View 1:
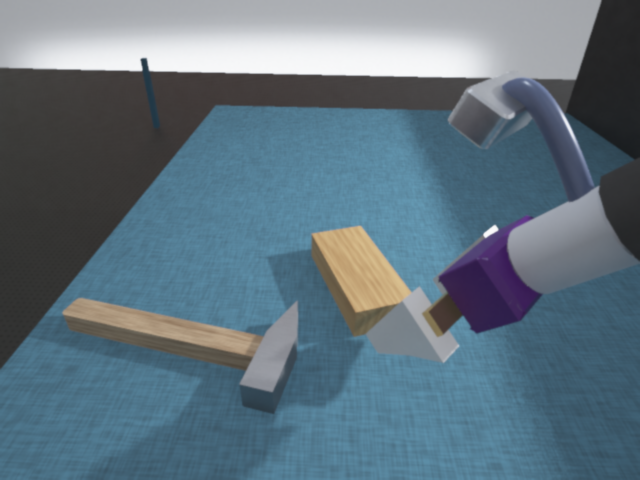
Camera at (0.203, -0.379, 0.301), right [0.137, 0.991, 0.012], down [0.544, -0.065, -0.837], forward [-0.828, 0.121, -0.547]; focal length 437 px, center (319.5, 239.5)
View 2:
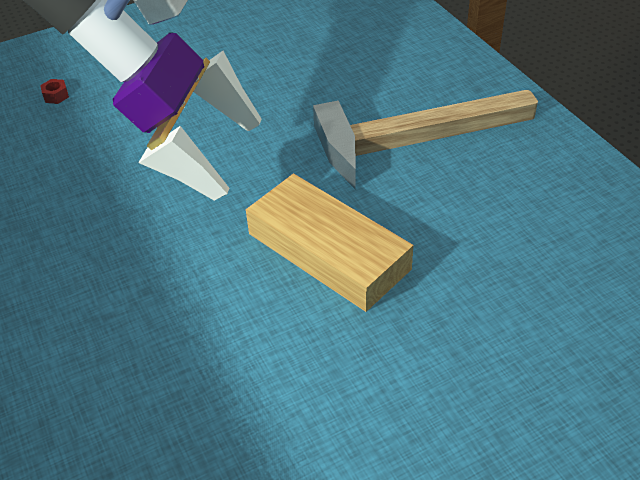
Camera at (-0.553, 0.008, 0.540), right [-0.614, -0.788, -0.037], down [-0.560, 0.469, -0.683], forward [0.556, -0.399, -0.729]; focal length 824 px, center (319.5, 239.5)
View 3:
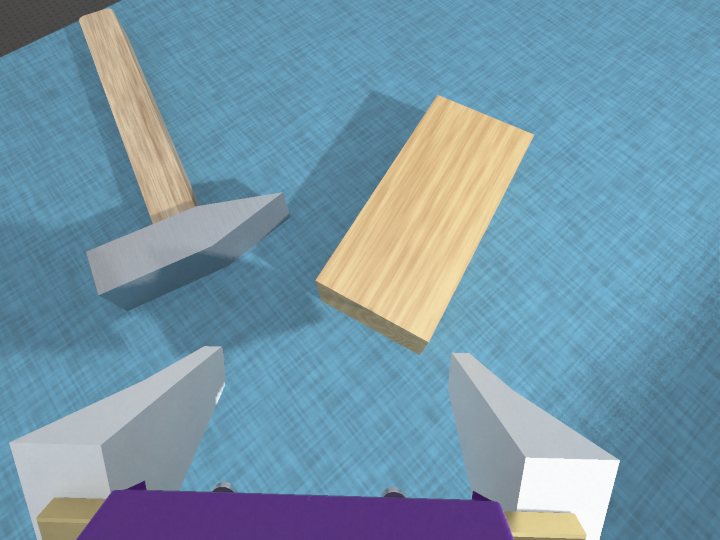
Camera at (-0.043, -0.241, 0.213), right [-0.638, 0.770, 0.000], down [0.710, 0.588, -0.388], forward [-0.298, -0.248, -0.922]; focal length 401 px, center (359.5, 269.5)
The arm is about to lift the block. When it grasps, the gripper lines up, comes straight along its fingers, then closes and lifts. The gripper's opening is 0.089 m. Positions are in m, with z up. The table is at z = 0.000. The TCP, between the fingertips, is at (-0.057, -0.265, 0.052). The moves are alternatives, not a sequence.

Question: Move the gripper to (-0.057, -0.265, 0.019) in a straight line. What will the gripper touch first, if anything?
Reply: Nothing

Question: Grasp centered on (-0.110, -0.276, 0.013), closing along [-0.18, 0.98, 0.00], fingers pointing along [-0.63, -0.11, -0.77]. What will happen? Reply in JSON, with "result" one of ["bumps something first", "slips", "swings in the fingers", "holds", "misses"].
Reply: {"result": "holds"}

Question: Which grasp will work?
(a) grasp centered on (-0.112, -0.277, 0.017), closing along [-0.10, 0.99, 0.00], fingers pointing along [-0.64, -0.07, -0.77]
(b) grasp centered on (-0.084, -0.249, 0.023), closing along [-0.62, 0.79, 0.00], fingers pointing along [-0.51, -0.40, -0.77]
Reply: (a)

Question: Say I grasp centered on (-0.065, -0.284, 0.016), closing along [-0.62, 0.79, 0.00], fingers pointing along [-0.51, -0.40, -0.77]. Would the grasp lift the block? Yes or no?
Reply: No

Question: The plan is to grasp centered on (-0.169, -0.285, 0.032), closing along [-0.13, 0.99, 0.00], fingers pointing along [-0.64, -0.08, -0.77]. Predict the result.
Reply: It's held firmly, and lifts cleanly.

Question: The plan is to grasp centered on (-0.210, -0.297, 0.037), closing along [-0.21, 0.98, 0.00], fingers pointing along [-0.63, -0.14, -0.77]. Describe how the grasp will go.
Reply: The fingers miss it, and close on air.

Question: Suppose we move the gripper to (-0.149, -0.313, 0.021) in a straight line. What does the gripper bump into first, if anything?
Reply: The block

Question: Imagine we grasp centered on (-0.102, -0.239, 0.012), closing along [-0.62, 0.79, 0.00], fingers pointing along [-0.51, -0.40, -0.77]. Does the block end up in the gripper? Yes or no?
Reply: No

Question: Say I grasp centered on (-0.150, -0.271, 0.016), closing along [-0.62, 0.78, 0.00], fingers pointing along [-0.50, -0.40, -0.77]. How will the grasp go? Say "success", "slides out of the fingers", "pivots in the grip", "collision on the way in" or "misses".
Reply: collision on the way in

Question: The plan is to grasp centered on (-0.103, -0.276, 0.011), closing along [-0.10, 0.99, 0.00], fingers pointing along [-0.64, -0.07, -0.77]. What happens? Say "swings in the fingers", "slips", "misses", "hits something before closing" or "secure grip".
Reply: secure grip

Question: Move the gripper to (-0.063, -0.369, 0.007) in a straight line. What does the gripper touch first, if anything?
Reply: The block

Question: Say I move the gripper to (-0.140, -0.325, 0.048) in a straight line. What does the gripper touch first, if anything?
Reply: Nothing

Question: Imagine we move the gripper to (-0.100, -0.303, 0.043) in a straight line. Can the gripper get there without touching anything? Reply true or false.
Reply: true

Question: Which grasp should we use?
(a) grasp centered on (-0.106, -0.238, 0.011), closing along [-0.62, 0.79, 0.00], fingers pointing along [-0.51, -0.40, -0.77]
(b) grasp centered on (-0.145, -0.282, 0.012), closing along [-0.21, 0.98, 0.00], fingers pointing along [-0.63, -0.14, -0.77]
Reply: (b)
